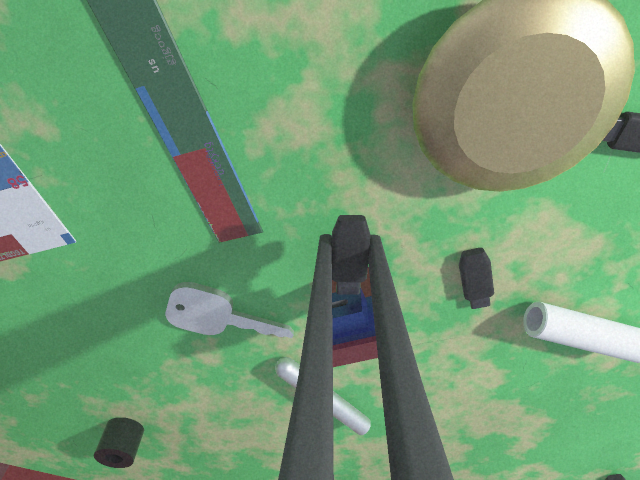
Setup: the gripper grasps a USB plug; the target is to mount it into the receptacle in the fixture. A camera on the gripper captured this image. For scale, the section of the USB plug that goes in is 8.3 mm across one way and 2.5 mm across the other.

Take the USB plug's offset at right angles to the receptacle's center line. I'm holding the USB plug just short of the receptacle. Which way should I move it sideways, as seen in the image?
Left.

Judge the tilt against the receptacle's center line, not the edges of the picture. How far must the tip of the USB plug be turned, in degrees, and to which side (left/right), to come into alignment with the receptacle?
19.6 degrees, right
